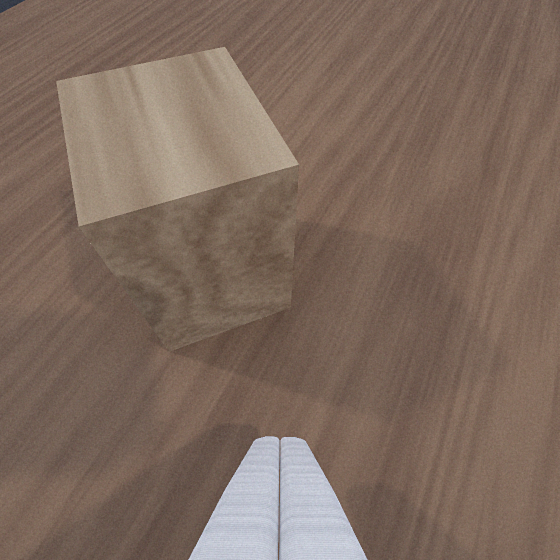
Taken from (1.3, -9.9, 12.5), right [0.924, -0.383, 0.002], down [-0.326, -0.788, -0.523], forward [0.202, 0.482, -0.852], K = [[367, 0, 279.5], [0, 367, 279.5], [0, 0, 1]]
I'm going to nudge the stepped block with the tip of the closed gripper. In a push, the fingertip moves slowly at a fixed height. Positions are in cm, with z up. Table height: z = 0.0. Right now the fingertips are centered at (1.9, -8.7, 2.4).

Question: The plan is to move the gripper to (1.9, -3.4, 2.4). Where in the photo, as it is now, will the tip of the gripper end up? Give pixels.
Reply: (217, 278)

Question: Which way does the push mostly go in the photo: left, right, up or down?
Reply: up

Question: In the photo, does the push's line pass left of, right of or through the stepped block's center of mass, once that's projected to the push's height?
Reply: Through it

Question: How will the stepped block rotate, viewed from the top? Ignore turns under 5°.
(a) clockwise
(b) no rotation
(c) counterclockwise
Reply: b

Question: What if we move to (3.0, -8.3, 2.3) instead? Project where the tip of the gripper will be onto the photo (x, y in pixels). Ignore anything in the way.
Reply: (314, 411)
